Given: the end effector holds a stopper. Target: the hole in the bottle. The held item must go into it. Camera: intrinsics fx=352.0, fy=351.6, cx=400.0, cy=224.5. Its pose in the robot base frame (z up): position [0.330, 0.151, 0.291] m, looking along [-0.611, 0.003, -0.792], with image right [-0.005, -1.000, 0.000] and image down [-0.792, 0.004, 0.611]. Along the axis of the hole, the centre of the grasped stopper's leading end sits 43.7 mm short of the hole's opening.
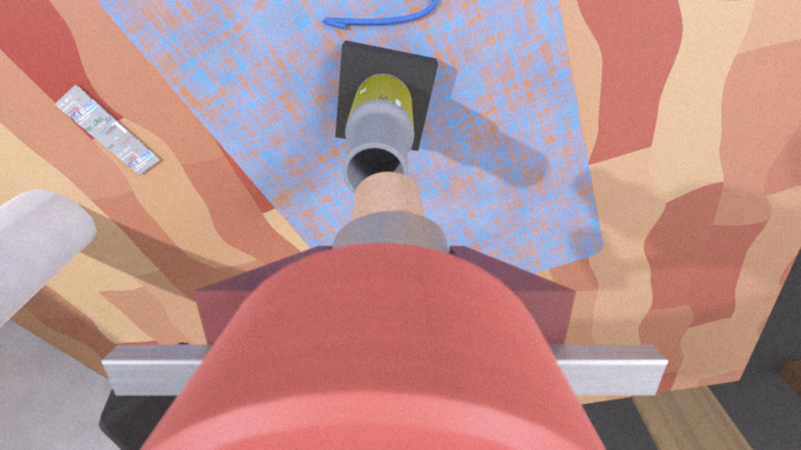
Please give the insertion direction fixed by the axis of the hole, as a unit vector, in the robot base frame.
[0.00, 0.00, -1.00]

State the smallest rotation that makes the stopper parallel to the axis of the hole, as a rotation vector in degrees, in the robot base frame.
[-4, 12, 0]

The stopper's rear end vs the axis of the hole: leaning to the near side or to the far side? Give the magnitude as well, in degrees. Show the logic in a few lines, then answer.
Leading end at x=387, y=195
20 mm back along its center line: x=389, y=231
If it were straight, that would be at x=385, y=224
The difference has a component of 8.3 px to the far side
At about 2.01 px/mm, that's 8.3 / 2.01 = 4.1 mm
Its rear end leans asin(4.1 / 20) = 12° that way, so its leading end points to the near side
So: Far side, 12°

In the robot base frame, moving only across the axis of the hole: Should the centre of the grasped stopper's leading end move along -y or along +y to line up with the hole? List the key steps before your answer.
Move right ≈ -6.6 mm, along [-0.11, -0.99, 0.00]
Move to the far side ≈ 14.7 mm, along [-0.99, 0.11, 0.00]
y: -6.6 × -0.99 + 14.7 × 0.11 = 8.2 mm
So: +y

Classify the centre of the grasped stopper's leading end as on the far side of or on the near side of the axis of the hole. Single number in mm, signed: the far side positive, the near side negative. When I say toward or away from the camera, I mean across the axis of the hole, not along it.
-14.7
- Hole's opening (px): x=375, y=174
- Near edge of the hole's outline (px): x=377, y=147
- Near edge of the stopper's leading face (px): x=390, y=172
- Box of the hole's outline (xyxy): [346, 147, 403, 197]
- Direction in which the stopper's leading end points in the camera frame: [-0.06, -0.76, 0.64]
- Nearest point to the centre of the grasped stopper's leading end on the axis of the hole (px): x=370, y=221
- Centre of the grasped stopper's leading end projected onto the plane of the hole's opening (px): x=389, y=150
